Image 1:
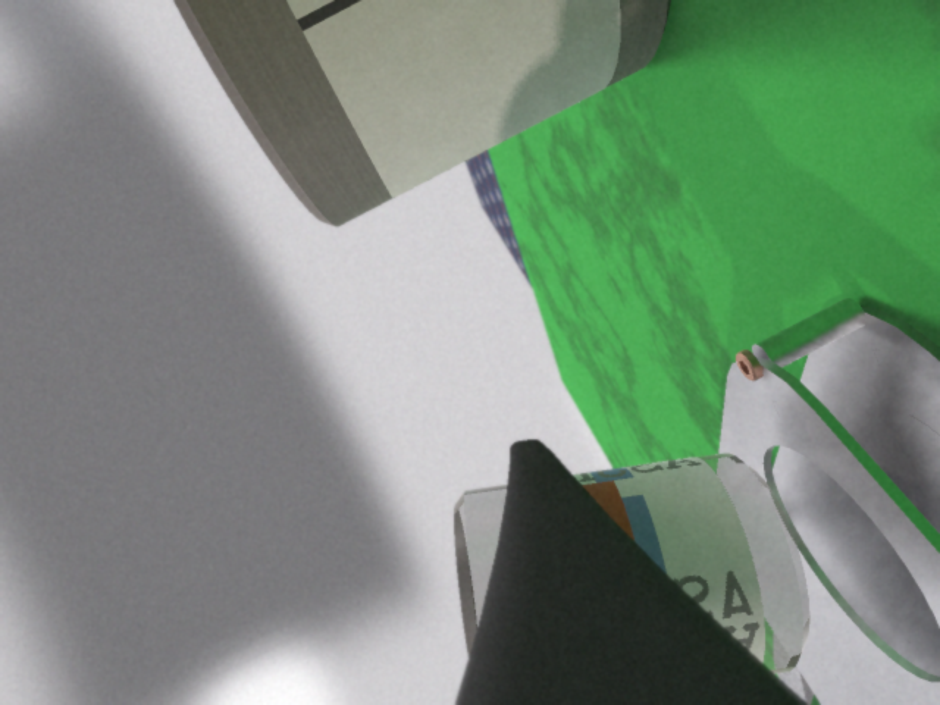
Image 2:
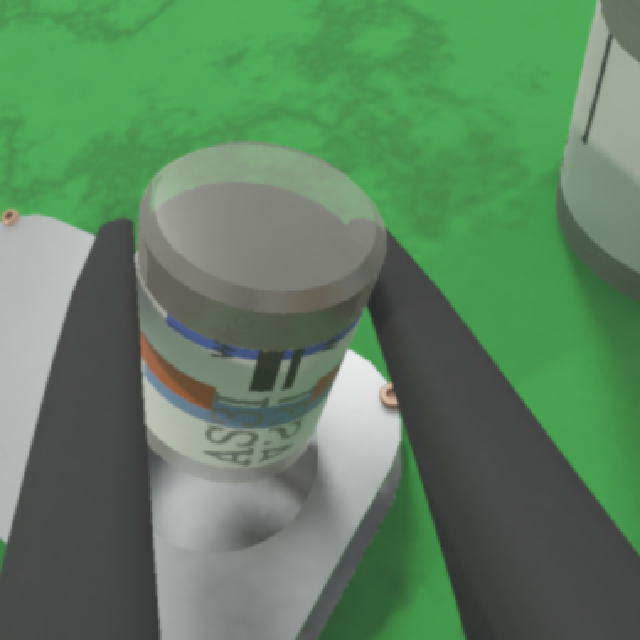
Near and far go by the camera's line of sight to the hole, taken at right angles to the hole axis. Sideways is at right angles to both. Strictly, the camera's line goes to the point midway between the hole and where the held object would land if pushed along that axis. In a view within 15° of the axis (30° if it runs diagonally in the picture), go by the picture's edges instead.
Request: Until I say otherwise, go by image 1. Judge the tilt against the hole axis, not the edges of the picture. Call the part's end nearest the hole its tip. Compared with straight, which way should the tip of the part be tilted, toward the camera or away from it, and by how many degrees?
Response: Toward the camera, 9°
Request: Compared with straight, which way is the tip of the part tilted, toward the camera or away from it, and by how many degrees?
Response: Away from the camera, 9°
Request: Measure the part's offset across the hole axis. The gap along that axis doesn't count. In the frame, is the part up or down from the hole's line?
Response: It's up from the line in the frame.
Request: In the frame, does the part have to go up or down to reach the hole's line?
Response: It has to go down in the frame.
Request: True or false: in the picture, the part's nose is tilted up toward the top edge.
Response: False
